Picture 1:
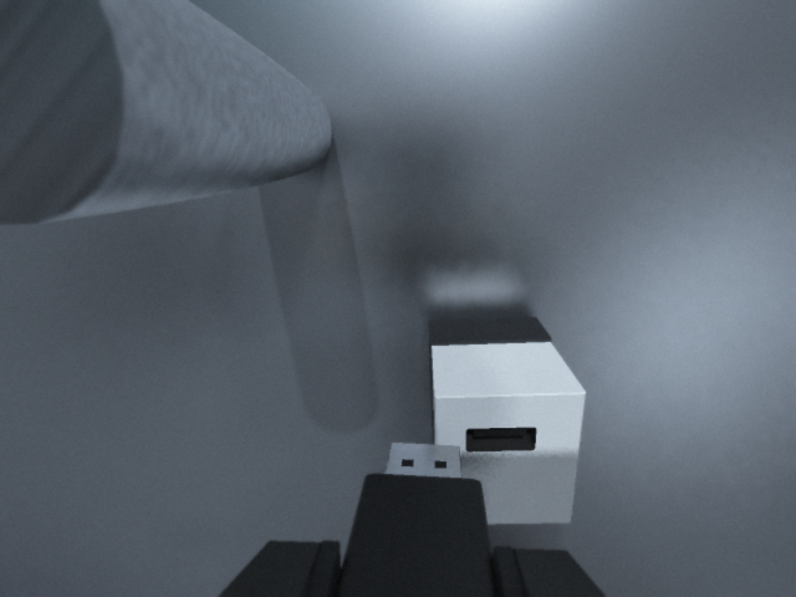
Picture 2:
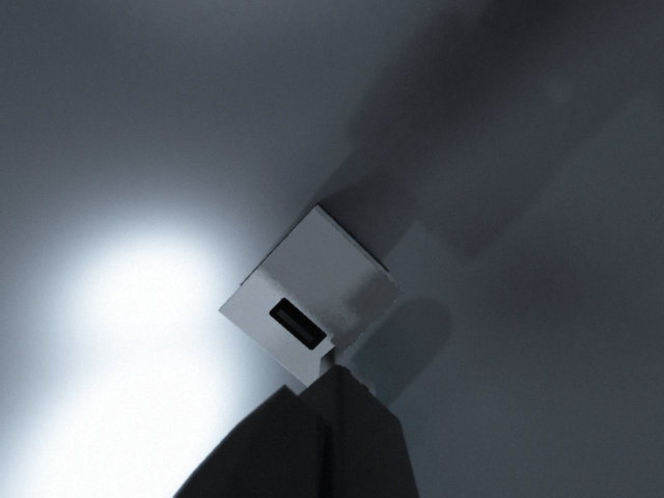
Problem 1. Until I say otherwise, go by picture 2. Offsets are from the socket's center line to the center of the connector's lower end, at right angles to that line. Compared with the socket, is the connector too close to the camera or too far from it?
Too far
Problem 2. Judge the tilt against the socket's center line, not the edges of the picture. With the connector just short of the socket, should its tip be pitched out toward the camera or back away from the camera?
Back away from the camera
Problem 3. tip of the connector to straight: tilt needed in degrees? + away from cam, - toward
+5°
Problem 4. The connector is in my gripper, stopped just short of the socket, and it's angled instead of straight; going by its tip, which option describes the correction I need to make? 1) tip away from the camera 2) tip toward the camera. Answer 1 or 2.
1
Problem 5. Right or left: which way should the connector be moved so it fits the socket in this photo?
left
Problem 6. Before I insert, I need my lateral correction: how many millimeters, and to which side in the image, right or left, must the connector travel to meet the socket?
10.6 mm, left
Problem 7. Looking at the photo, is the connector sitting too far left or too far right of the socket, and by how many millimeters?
Too far right, 10.6 mm
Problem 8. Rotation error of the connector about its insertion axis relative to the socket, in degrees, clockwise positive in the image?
+3
